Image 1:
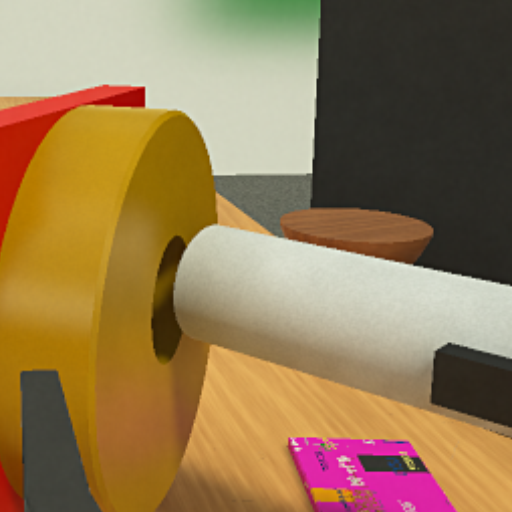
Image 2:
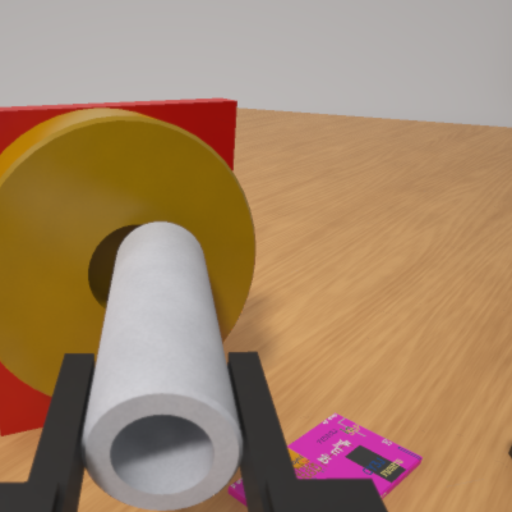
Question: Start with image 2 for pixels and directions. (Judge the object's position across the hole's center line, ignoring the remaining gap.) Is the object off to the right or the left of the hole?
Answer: It's off to the right.
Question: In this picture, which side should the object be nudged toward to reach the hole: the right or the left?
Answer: It should be nudged toward the left.
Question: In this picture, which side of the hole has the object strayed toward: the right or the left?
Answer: It has strayed toward the right.
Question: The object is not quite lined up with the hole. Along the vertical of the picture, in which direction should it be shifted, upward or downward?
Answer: Downward
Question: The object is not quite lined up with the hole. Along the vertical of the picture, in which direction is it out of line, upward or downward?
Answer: Upward
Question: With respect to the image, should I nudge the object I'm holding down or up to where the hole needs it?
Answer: down
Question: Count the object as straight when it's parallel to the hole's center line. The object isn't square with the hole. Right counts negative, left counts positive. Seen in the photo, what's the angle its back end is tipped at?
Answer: 20°
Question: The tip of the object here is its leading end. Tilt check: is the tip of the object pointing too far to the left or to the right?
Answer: right
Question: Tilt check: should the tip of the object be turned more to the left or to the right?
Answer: left
